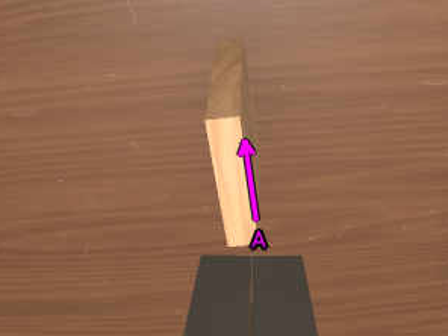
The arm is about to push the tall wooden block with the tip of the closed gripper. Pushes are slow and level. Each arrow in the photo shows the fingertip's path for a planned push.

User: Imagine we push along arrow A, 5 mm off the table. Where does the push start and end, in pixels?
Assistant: From (256, 219) to (244, 141)

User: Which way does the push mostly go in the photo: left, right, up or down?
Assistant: up

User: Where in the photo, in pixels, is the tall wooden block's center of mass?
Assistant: (236, 134)

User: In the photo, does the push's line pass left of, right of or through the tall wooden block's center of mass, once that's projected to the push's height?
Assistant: Through it

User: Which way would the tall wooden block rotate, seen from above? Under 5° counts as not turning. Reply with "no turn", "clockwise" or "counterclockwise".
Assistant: no turn
